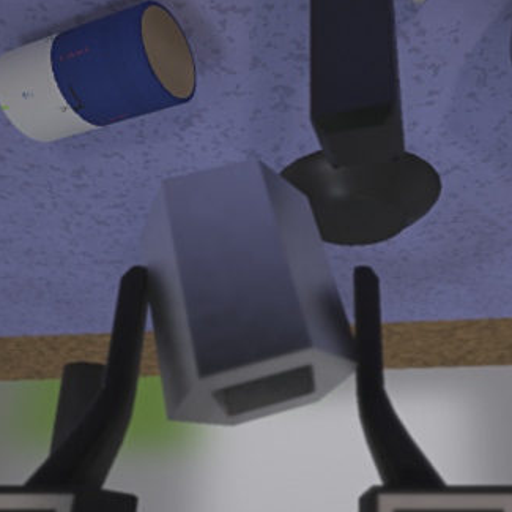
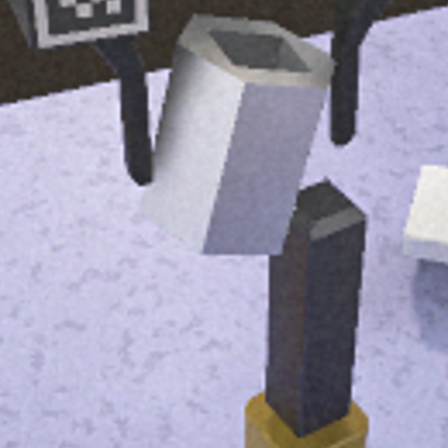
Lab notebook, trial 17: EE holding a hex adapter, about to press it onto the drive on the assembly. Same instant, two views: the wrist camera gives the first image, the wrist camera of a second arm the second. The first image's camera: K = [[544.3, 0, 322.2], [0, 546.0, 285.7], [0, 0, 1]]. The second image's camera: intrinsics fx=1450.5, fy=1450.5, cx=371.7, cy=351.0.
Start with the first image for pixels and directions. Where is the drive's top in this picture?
(360, 147)
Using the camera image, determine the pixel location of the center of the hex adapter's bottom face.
(224, 215)
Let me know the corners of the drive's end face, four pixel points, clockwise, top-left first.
(317, 131), (390, 119), (398, 161), (333, 171)
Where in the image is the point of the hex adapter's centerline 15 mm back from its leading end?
(244, 297)
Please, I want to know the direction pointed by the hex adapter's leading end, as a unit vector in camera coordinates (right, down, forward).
[-0.27, -0.85, 0.44]
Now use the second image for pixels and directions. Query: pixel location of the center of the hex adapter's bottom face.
(216, 217)
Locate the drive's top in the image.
(319, 200)
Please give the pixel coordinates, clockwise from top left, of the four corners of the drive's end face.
(278, 194), (327, 175), (361, 207), (312, 227)
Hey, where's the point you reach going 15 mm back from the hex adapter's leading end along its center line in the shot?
(237, 135)
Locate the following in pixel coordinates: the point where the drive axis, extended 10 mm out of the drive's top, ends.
(322, 154)
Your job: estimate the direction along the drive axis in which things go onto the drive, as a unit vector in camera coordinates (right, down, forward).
[-0.07, 0.71, 0.70]
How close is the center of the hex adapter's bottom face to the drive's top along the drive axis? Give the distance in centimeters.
0.72 cm
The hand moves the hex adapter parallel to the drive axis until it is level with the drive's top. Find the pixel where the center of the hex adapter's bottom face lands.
(216, 251)
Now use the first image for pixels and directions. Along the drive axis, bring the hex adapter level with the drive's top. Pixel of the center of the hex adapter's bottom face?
(226, 175)
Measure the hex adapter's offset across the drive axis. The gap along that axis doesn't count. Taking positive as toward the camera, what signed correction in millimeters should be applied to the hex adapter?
+8.6 mm
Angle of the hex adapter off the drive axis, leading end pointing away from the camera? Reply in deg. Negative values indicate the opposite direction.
7
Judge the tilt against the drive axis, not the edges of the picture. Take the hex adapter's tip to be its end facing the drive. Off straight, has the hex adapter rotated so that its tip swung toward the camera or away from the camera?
Away from the camera
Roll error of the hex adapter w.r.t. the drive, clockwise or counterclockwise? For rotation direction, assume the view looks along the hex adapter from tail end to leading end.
clockwise
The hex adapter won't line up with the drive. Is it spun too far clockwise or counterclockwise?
It's spun 14° too far clockwise.
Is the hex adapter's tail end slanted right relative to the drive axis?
yes
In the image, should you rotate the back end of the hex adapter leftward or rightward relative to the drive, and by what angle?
Leftward, 15°
